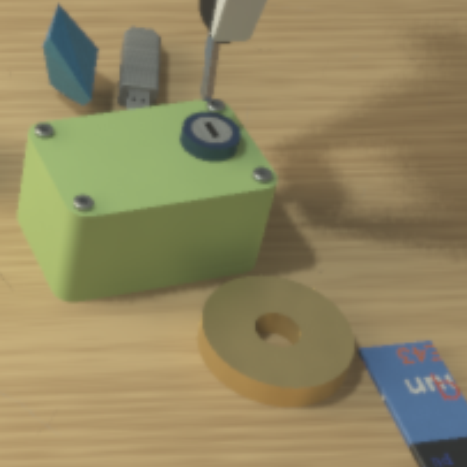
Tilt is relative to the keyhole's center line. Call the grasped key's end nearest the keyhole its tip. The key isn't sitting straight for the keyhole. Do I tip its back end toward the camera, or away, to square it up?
Toward
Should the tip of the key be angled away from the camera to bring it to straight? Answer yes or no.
yes
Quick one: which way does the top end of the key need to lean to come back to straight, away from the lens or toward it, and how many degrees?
Toward the lens, 8°
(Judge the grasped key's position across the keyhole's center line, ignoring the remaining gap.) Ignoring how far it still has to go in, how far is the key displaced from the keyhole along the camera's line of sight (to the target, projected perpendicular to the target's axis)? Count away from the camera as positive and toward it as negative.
+7.0 mm
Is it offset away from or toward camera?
Away
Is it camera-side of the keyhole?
No.
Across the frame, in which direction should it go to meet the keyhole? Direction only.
right
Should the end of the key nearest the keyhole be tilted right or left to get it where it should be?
left
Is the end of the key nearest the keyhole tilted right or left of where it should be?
right
